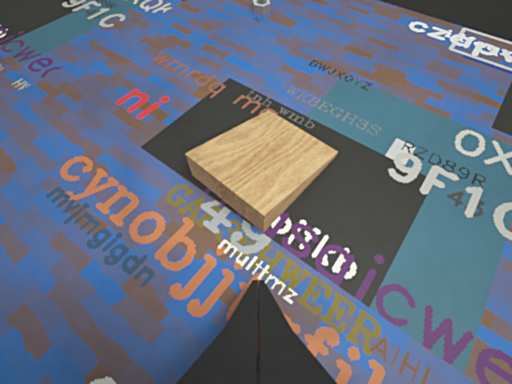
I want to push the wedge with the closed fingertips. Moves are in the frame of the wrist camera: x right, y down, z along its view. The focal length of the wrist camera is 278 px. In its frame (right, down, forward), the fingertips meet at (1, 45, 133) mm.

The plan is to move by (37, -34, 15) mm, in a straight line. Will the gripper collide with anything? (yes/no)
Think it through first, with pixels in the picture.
Path of the gripper's tip: (258, 285) to (326, 212)
Height above the table: 6 mm to 11 mm
Nothing is in the way.
Answer: no
